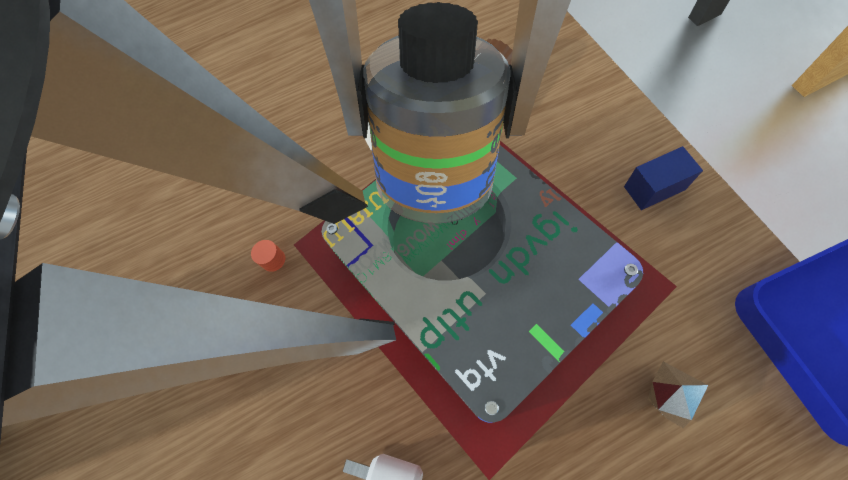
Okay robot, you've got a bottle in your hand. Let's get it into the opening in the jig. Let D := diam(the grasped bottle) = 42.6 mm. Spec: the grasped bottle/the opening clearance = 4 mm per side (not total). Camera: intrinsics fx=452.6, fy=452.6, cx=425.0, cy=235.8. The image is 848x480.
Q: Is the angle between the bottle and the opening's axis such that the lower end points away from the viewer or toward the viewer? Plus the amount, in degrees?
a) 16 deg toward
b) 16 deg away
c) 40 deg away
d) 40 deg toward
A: a
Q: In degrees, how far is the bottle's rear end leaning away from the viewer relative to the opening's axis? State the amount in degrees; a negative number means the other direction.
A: 16
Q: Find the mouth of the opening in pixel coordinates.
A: (445, 221)
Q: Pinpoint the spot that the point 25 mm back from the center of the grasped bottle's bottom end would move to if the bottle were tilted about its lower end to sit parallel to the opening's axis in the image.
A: (428, 144)
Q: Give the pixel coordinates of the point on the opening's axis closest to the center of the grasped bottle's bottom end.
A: (441, 191)
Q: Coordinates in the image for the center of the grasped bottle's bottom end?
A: (434, 183)
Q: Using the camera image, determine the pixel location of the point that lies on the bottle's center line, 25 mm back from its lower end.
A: (435, 128)
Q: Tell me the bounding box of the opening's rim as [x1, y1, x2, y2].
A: [386, 170, 505, 278]
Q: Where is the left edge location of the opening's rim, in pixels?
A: (387, 230)
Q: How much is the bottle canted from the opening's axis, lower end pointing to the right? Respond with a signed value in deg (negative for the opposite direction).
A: -7
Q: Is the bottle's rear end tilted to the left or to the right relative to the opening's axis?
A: Right
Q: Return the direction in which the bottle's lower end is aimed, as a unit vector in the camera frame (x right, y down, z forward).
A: [0.00, 0.63, 0.78]
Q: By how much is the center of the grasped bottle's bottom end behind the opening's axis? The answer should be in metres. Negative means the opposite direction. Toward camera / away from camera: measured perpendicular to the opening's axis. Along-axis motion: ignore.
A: 0.0037
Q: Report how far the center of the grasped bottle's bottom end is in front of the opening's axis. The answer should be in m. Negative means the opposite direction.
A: -0.0037
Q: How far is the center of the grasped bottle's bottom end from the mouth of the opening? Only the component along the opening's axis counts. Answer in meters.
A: 0.0272 m
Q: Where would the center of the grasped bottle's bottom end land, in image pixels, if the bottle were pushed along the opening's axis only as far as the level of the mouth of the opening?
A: (439, 214)
